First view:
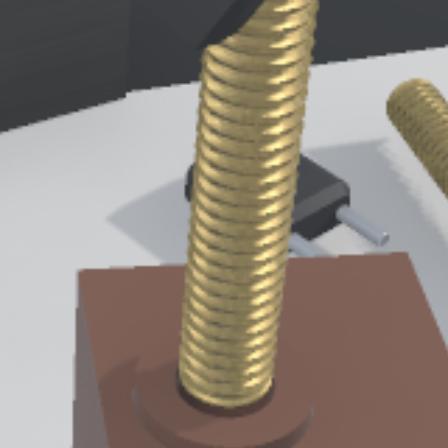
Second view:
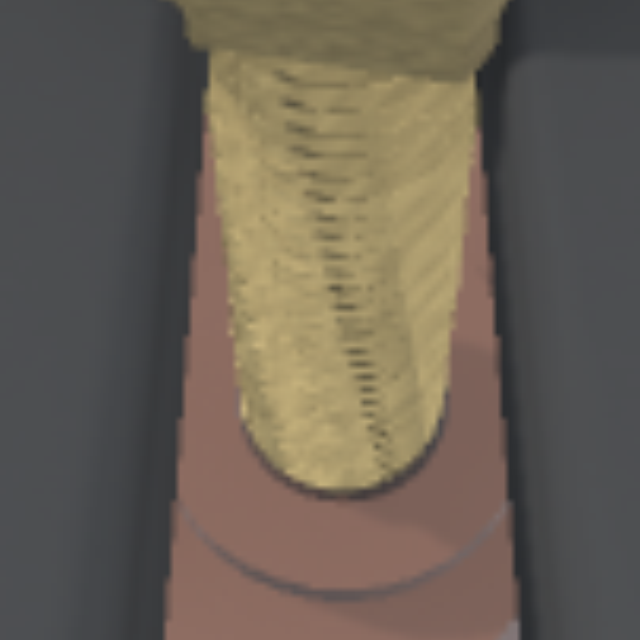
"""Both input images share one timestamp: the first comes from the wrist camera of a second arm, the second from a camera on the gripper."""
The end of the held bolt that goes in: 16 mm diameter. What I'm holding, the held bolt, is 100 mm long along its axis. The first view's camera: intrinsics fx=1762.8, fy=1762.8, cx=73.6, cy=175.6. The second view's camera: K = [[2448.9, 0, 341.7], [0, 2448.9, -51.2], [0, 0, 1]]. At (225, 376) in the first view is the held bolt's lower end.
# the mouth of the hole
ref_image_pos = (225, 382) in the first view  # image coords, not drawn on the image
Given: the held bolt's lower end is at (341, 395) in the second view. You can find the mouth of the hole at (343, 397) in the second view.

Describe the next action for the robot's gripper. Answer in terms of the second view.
It's lined up and straight, so guide it straight in.
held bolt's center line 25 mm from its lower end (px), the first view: (236, 259)
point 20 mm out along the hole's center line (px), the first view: (234, 290)
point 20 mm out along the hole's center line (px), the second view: (343, 314)
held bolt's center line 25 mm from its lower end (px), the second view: (342, 288)
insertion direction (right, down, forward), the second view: [0.00, 0.46, 0.89]
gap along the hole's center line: 1.1 mm
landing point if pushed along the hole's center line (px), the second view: (341, 399)
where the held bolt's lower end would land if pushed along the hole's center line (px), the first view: (224, 381)
